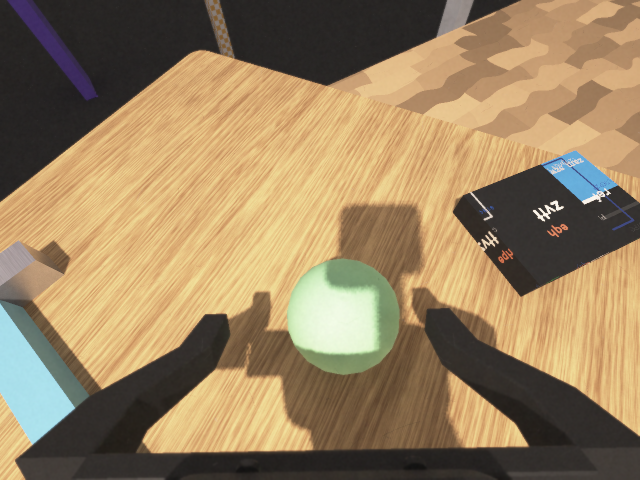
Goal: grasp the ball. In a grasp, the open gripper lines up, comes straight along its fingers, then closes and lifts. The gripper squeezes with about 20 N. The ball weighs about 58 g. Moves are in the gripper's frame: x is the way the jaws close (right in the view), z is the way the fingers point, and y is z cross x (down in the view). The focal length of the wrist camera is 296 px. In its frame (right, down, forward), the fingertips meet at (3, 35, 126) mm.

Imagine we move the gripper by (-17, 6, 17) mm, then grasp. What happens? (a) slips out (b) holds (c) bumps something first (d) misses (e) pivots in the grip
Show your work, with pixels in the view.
Open fingertips: (206, 314) and (378, 310)
Their height above the table: 37 mm
Way in: a finger hits the ball at (384, 338).
Answer: c

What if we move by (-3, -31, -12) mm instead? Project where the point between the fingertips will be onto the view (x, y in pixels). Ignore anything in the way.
(316, 269)
